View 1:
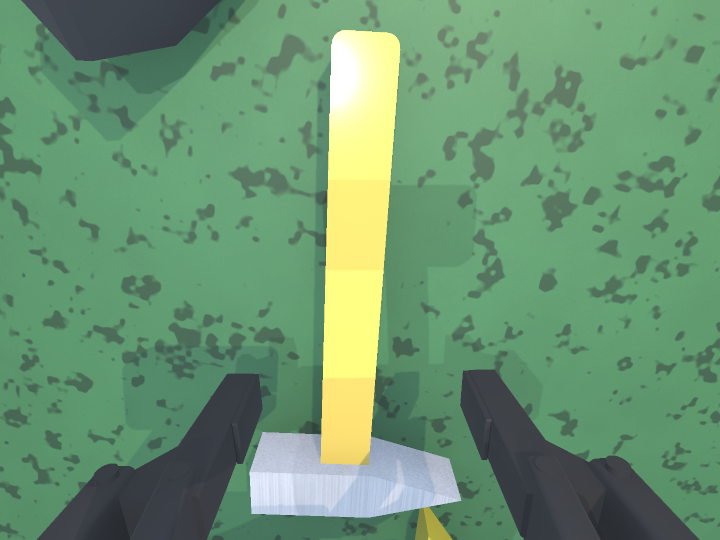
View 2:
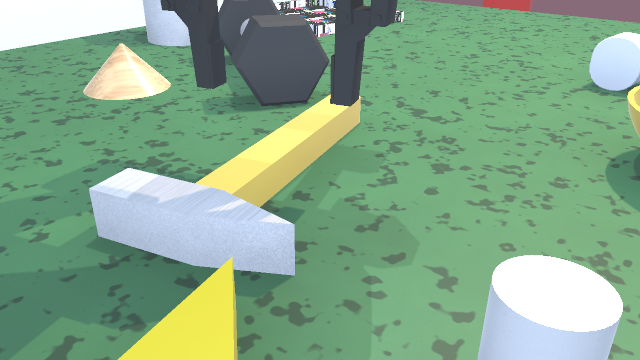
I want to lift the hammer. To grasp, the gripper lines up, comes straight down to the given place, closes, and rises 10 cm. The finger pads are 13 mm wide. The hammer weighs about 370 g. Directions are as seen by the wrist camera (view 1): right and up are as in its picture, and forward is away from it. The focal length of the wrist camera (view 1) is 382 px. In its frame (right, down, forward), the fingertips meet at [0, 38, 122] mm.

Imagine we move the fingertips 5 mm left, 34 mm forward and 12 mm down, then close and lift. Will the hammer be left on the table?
Yes
